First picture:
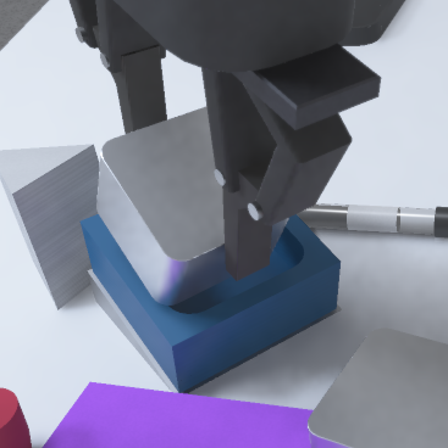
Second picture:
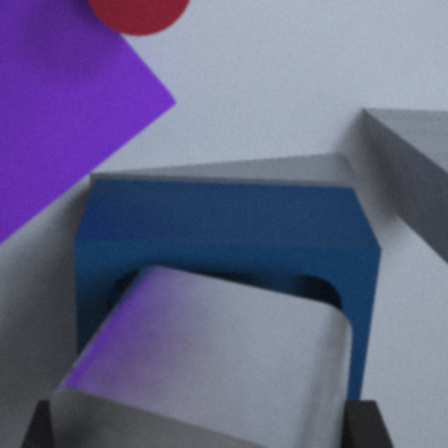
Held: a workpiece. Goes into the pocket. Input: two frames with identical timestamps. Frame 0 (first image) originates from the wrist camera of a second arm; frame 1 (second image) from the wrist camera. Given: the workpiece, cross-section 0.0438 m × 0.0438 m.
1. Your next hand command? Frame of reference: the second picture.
Tilt the workpiece's back end 19.6° right, pivoting on its leading end. Twist it 2.2° clockwise, as seen from its back end. Shift the workpiece 3 mm left and 7 mm farther from the camera. Then slide it straight in.
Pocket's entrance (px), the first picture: (211, 241)
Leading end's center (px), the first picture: (187, 228)
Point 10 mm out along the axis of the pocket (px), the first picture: (209, 220)
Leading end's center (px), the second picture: (236, 372)
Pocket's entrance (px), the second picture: (221, 368)
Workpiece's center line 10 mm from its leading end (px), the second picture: (221, 411)
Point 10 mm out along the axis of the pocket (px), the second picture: (222, 406)
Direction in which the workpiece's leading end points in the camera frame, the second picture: [0.33, -0.31, 0.89]
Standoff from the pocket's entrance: 8 mm
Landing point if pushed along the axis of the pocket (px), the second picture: (235, 343)
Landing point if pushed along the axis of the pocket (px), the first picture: (189, 244)

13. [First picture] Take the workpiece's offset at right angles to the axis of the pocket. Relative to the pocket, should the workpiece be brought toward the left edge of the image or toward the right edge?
It should be brought toward the right edge.
